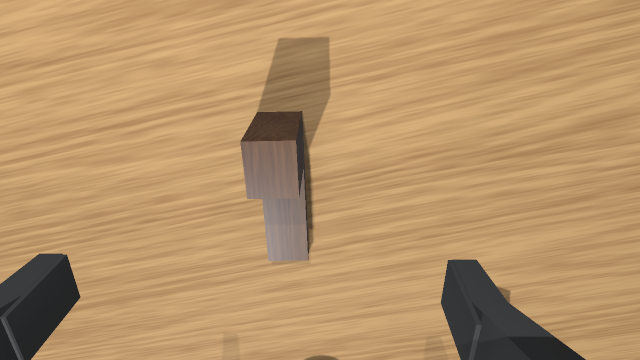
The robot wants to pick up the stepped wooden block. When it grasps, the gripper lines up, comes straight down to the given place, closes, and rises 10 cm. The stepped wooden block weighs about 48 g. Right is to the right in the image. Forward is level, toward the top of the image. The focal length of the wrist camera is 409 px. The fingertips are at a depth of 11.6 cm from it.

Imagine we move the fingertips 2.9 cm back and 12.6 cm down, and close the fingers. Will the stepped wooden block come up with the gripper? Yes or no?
Yes

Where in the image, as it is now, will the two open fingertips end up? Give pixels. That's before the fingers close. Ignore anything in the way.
[206, 178] and [383, 180]

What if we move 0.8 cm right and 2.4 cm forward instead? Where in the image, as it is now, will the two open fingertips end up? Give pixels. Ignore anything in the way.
[82, 201] and [489, 206]

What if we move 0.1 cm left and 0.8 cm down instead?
[85, 259] and [433, 264]

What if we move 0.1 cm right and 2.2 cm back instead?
[97, 334] and [439, 340]

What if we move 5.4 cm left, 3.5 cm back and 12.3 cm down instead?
[115, 189] and [291, 191]

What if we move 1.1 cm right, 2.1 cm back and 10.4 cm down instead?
[214, 184] and [410, 186]

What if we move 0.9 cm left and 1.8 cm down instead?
[79, 240] and [402, 245]

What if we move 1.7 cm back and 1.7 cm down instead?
[115, 285] and [424, 290]
